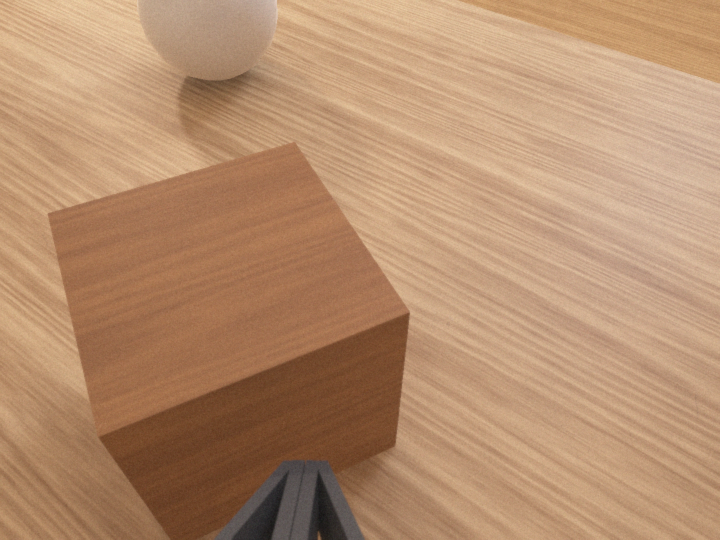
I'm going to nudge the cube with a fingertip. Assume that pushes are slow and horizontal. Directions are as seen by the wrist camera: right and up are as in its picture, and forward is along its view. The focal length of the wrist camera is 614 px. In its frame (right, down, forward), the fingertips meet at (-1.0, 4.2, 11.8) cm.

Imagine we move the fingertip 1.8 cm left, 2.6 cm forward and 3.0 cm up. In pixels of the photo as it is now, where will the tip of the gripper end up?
(238, 321)

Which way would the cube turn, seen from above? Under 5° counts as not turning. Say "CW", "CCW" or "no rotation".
no rotation

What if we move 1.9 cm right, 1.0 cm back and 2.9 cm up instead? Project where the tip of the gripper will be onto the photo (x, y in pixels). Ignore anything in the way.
(411, 343)

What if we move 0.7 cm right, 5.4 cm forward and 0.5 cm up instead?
(348, 404)

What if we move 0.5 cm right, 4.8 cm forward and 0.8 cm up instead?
(340, 397)
